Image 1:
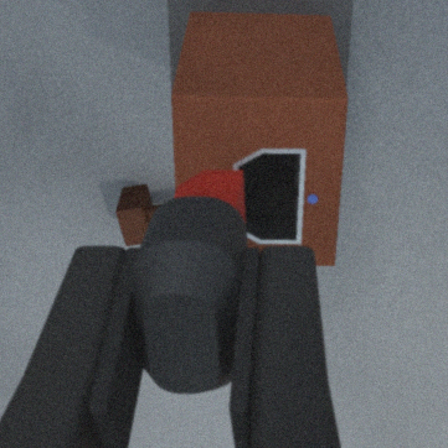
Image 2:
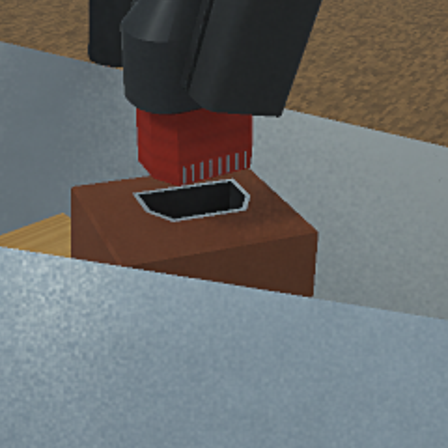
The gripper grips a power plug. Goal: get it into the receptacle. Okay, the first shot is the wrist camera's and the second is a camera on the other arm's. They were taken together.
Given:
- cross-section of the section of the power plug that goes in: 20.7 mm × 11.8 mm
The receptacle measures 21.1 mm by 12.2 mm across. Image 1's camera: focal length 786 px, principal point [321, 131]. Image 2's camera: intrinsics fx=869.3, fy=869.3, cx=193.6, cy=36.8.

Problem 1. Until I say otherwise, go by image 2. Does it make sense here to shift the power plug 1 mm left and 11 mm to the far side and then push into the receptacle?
No. Swing the power plug's rear end 3° right and 6° to the far side, pivoting on its leading end. Twist it 3° clockwise, as seen from its rear end. Then make that move, and guide it straight in.
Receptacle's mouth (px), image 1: [268, 198]
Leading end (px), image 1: [213, 220]
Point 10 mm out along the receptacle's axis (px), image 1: [268, 227]
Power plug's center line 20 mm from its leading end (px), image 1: [197, 283]
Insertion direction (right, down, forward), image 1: [-0.07, -0.49, 0.87]
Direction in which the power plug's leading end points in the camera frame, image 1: [0.00, -0.40, 0.91]
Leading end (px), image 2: [201, 163]
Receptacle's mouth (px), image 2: [196, 200]
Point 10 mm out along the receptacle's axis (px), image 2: [198, 155]
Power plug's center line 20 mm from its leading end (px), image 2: [199, 66]
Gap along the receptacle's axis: 13 mm
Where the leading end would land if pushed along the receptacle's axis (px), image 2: [198, 226]
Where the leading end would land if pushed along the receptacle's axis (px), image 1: [216, 181]
